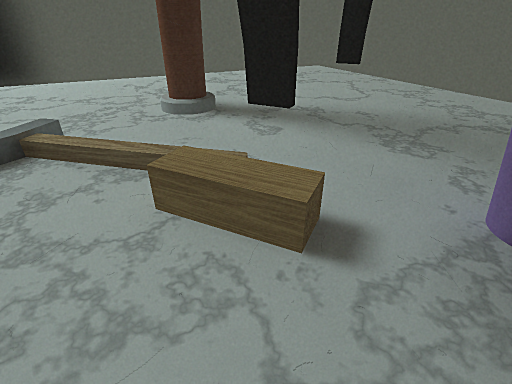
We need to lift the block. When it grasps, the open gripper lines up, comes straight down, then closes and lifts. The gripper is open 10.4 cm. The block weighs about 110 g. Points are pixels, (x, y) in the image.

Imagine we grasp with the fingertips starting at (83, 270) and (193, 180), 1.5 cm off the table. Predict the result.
A finger hits the block on the way in.
